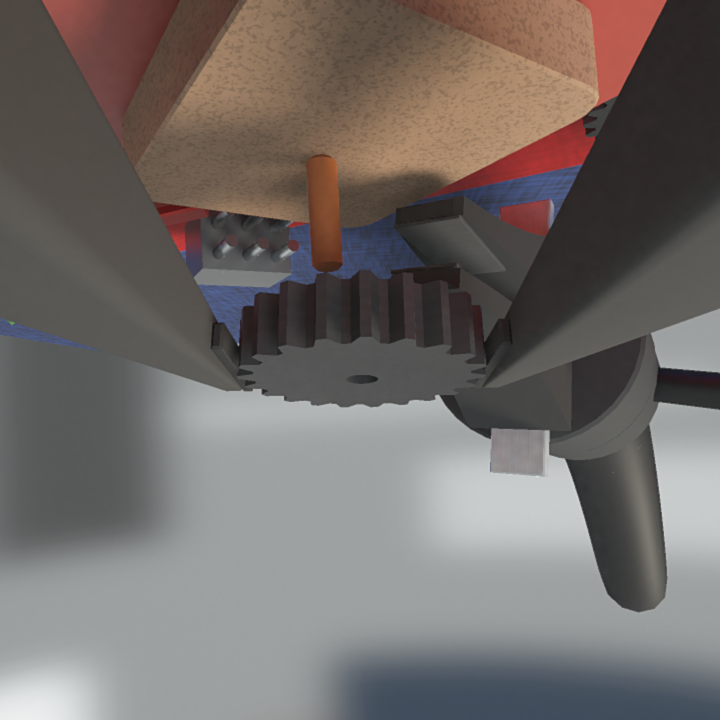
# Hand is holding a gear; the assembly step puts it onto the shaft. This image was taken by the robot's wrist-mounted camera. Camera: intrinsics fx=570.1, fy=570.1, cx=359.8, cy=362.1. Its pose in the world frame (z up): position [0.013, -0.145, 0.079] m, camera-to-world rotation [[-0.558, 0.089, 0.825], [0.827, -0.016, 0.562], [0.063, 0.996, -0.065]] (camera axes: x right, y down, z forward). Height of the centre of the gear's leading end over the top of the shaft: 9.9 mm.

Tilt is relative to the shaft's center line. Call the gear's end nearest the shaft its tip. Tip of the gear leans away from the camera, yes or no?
Yes

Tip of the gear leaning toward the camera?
No

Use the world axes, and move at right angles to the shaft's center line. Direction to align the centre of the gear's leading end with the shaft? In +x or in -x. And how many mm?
1.9 mm -x

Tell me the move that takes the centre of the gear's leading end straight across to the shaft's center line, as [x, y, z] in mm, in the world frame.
[-1.9, -8.1, 0.0]

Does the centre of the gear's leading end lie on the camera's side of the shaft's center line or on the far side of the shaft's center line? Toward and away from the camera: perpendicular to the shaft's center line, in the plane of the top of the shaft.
Far side

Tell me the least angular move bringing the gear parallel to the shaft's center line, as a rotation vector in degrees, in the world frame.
[-10, 10, 0]

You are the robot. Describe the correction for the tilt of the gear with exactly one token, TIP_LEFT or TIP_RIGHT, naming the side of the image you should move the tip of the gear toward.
TIP_LEFT

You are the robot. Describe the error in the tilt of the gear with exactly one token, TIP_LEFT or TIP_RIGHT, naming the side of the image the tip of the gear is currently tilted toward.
TIP_RIGHT

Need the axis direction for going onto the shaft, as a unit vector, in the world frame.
[0.00, 0.00, -1.00]
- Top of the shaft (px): (327, 269)
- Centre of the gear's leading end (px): (361, 324)
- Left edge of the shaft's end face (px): (317, 270)
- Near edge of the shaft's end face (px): (327, 267)
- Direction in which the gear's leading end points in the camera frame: [-0.01, -0.95, 0.30]
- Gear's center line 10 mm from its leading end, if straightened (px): (364, 375)
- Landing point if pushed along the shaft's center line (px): (358, 275)
